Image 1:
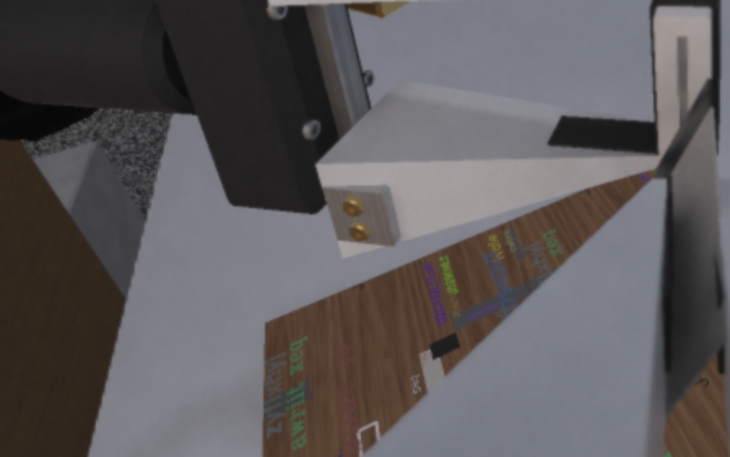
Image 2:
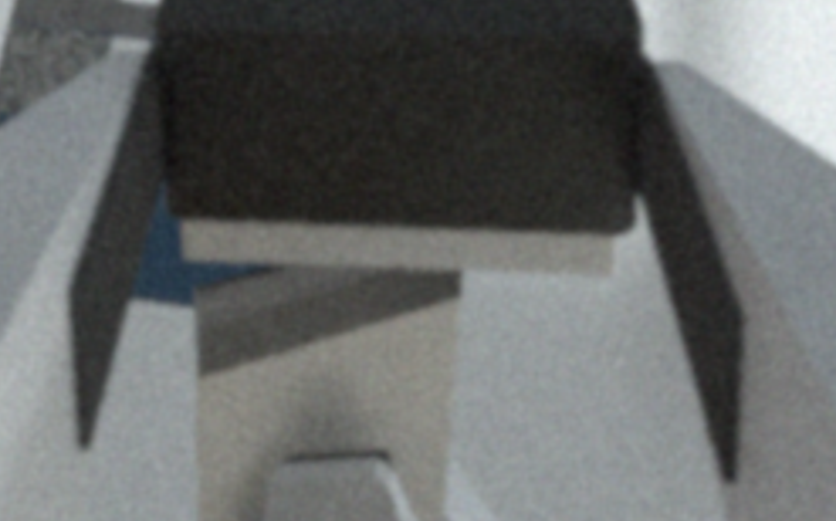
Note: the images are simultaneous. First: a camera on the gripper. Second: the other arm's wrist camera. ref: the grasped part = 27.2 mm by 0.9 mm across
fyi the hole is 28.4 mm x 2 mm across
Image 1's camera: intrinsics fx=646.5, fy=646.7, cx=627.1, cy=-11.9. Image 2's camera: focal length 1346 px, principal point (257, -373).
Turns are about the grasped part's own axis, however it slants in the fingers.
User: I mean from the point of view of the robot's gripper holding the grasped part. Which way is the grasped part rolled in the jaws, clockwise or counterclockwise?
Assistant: Clockwise
